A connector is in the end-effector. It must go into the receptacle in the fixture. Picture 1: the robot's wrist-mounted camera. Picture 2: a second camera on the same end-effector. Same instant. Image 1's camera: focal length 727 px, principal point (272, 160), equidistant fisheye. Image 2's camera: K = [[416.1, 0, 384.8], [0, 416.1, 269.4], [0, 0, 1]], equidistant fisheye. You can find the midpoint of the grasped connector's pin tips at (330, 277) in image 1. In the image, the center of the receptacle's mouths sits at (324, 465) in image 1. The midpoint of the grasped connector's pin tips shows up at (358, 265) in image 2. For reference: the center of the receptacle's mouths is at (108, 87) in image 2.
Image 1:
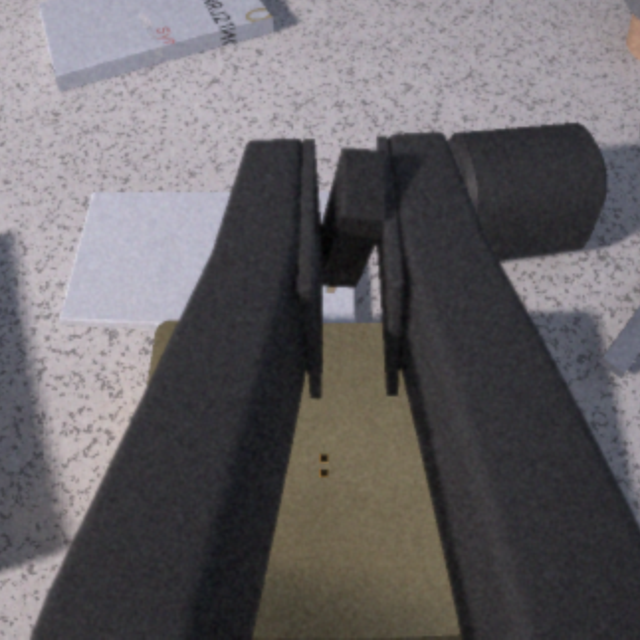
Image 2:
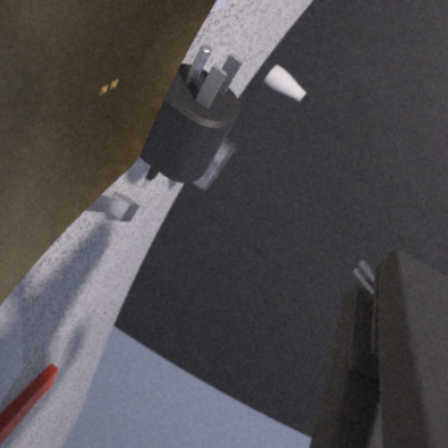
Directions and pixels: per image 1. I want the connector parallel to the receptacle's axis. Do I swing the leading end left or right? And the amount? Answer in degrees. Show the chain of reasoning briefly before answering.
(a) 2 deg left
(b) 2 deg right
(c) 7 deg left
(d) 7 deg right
Leading end at (330, 277)
20 mm back along its center line: (354, 211)
If it were straight, that would be at (333, 172)
The difference has a component of 21.8 px right
At about 9.11 px/mm, that's 21.8 / 9.11 = 2.4 mm
Its back end leans asin(2.4 / 20) = 7° that way, so its leading end points left
Answer: d

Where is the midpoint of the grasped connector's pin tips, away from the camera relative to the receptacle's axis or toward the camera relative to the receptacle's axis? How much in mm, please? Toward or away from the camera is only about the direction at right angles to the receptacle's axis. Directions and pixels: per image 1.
away, 0.1 mm

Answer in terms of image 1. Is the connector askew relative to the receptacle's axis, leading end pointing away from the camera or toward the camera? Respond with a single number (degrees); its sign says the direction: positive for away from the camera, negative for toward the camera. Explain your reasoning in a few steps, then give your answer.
If it were straight, the connector would be seen about 36° from end-on
It's seen about 22° from end-on
Its back end leans 36 - 22 = 14° toward the camera, so its leading end points away from the camera
Answer: 14

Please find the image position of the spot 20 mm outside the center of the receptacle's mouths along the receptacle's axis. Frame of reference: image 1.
(325, 428)

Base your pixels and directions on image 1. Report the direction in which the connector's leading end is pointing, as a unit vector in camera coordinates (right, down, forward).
[-0.06, 0.50, 0.86]

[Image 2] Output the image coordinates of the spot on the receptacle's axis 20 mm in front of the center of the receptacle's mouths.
(176, 136)

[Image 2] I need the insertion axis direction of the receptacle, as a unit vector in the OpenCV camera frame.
[-0.75, -0.55, -0.36]

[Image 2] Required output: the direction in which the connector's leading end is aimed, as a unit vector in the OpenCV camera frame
[-0.62, -0.75, -0.23]

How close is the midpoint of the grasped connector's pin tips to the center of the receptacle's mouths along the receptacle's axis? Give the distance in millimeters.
68.9 mm

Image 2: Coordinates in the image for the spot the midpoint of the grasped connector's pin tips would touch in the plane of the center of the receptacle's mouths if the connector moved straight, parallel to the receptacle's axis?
(109, 86)

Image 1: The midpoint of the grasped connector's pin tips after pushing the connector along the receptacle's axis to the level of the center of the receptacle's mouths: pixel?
(323, 464)

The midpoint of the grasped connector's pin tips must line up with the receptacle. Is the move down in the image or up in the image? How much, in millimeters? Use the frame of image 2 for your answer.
down, 0.1 mm
